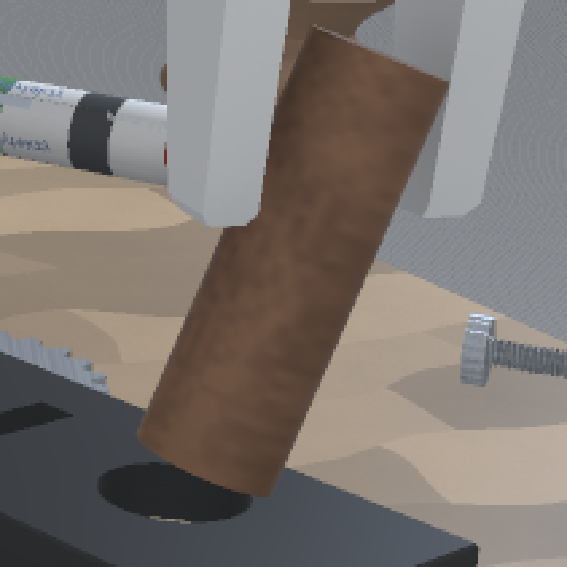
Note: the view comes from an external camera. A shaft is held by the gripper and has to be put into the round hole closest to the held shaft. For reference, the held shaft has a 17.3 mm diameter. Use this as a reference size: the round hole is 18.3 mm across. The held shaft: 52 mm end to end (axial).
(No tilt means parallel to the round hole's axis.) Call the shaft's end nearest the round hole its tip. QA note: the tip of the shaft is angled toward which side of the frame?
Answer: Left
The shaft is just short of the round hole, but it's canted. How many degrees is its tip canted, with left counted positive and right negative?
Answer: +18°
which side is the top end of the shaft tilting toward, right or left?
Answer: right
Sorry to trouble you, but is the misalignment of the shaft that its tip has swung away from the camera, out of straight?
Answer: No
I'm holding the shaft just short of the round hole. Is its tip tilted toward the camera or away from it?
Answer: Toward the camera.
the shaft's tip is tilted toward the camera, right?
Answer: yes
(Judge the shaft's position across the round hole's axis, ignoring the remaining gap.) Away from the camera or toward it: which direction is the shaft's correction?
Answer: Toward the camera.
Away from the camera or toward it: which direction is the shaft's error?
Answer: Away from the camera.
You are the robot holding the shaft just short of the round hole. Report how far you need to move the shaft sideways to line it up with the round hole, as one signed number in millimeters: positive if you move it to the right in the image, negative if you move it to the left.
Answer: -3.2 mm
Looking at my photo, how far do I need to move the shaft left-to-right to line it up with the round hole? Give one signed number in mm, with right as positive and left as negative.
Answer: -3.2 mm
